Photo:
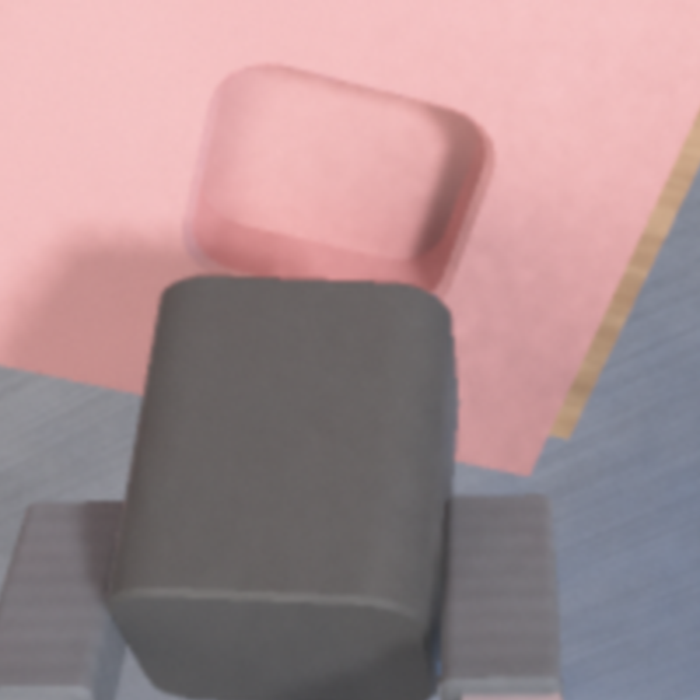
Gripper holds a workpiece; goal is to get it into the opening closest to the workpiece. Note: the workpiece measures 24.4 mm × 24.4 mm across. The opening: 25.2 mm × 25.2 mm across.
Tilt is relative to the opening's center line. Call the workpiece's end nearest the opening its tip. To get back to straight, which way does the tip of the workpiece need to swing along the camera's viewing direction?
Away from the camera

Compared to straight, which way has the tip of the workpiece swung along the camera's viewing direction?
Toward the camera

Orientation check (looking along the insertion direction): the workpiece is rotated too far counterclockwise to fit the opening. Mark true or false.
True
